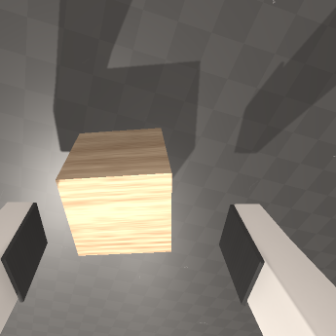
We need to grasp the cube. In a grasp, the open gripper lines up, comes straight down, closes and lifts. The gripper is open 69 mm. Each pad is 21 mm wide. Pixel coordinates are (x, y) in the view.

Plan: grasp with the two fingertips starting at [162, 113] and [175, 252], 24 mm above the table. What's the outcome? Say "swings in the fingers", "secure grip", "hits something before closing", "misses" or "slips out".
secure grip
